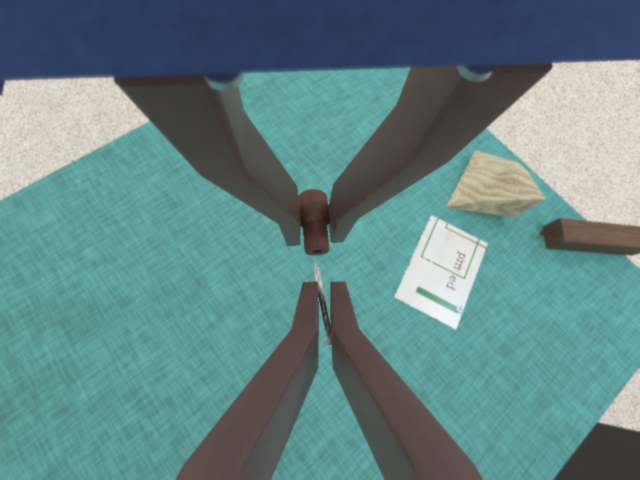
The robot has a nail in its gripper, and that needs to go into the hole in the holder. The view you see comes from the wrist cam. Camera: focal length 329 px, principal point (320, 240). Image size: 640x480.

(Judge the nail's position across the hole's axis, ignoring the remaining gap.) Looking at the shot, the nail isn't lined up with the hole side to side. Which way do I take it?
Right

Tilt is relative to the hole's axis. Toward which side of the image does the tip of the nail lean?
Left

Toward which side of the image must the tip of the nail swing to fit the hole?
Right

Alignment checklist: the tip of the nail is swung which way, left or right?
left

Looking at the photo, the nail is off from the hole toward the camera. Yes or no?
Yes

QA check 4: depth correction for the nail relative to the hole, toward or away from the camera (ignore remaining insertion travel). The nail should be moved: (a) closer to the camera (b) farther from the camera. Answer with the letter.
b

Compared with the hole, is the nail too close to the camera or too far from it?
Too close
